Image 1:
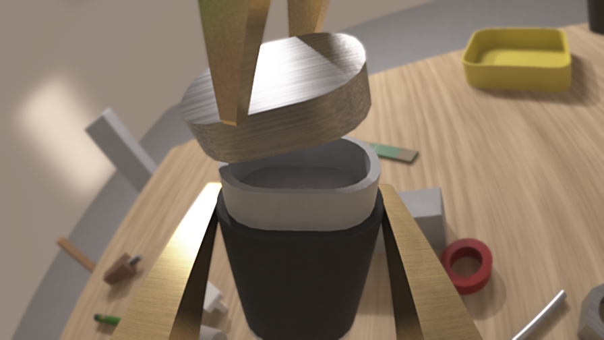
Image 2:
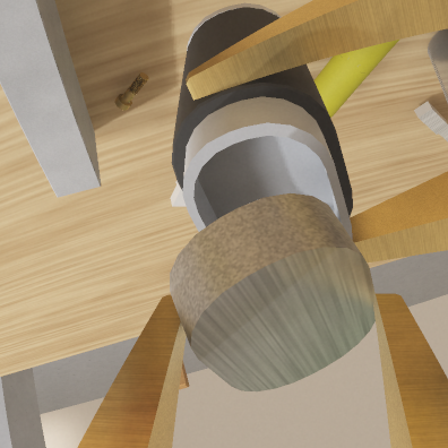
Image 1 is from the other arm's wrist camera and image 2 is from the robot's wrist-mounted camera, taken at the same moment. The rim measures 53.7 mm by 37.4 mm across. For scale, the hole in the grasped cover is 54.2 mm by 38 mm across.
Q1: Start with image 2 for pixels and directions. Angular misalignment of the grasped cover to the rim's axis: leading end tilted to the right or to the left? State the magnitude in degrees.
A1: 16° left
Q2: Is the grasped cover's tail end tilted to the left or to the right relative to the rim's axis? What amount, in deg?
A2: 16° right
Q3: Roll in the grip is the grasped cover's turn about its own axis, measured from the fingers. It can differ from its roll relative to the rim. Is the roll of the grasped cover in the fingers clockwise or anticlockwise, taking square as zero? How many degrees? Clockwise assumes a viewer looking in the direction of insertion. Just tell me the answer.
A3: 15° anticlockwise
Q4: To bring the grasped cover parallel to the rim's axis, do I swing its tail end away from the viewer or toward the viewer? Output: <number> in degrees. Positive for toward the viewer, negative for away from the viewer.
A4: 12
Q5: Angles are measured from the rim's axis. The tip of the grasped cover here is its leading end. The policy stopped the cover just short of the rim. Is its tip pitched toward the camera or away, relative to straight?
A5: Its tip is pitched toward the camera.
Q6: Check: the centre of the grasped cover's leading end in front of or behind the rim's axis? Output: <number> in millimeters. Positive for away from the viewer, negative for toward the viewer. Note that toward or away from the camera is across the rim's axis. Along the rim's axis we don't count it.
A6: 6.4
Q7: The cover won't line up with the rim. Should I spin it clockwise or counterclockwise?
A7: Spin it 2° clockwise.
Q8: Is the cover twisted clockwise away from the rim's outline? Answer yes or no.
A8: No
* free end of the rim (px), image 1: (299, 158)
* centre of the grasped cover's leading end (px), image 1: (282, 110)
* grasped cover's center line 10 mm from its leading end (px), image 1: (272, 85)
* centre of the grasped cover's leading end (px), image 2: (268, 280)
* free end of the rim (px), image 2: (272, 218)
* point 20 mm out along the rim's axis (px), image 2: (281, 272)
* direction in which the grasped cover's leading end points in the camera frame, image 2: [-0.41, -0.76, 0.51]
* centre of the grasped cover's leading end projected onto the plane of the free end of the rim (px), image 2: (262, 239)
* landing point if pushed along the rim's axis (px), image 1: (283, 151)
